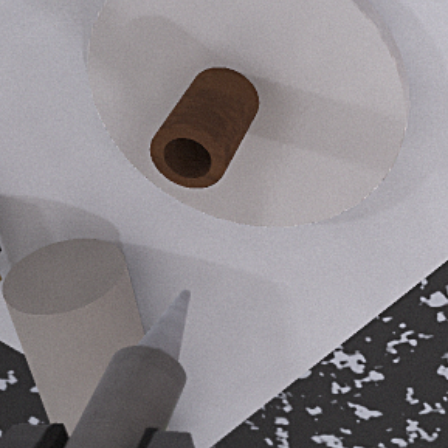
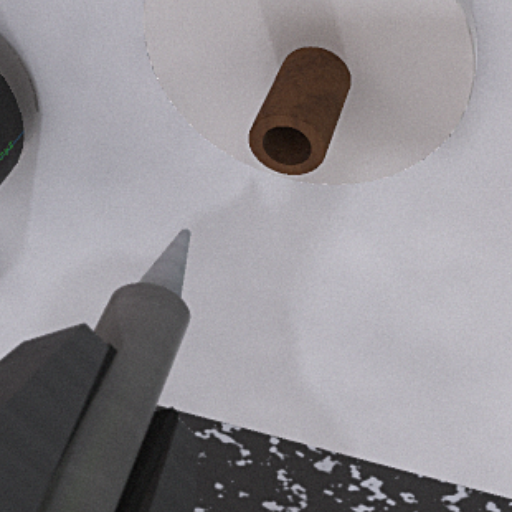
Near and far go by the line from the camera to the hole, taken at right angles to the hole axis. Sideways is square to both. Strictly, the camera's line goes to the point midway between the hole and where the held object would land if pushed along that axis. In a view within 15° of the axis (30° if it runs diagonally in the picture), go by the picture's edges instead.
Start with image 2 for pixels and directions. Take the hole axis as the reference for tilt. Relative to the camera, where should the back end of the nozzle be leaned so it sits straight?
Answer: Away from the camera

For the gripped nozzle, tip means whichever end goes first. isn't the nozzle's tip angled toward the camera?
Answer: no

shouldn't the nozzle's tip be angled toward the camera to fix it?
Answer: yes

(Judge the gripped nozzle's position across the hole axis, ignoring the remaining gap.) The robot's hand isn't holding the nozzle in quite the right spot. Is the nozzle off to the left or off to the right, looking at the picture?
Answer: It's off to the left.

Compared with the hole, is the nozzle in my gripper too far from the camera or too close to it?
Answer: It's too close to the camera.

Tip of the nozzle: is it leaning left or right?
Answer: Left.

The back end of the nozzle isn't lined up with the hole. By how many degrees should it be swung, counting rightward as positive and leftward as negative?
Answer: -2°
